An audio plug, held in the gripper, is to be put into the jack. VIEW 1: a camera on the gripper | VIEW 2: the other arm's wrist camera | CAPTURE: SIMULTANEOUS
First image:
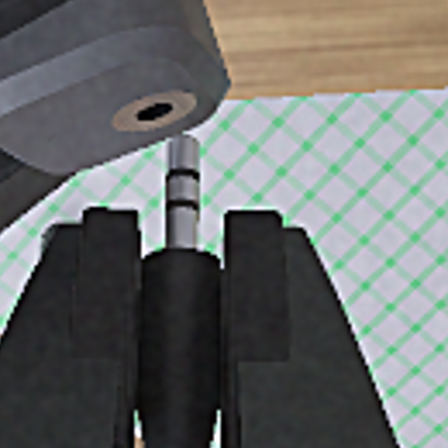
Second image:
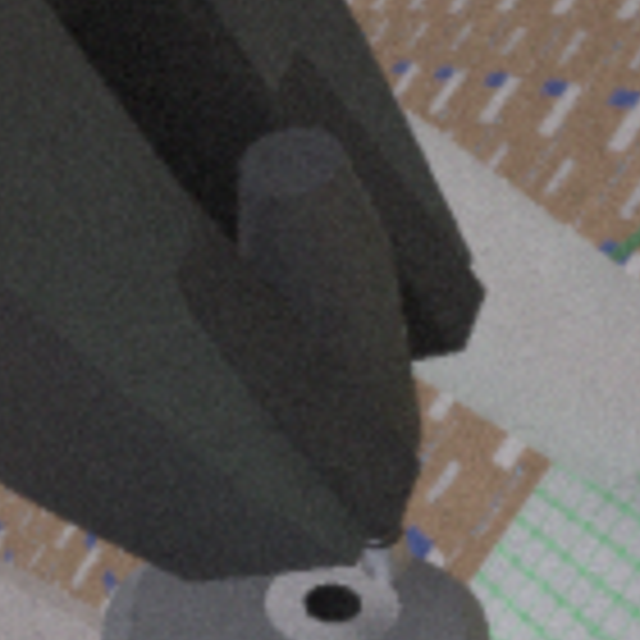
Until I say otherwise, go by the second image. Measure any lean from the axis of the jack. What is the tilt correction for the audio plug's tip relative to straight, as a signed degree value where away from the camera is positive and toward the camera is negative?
-15°

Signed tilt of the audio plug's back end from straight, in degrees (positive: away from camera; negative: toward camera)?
-15°

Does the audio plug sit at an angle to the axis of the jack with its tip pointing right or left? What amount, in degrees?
Right, 10°

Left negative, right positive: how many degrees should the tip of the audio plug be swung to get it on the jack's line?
-10°

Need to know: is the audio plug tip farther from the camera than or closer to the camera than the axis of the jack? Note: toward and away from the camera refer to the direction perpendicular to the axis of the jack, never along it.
Farther

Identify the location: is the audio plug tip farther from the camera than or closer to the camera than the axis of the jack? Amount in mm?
Farther, 2 mm
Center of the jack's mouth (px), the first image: (154, 111)
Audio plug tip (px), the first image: (183, 139)
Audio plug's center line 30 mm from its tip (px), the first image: (177, 415)
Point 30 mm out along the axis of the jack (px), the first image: (235, 386)
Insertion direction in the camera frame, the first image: [-0.26, -0.92, 0.30]
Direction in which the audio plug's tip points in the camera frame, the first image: [0.03, -0.91, 0.40]
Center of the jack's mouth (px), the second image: (332, 604)
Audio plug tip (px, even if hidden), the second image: (386, 563)
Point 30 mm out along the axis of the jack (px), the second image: (352, 219)
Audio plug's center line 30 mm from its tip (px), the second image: (312, 249)
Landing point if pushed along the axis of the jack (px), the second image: (383, 592)
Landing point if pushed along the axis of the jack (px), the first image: (176, 116)

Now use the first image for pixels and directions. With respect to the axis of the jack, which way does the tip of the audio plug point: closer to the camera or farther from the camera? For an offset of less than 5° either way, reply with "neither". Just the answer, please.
Farther
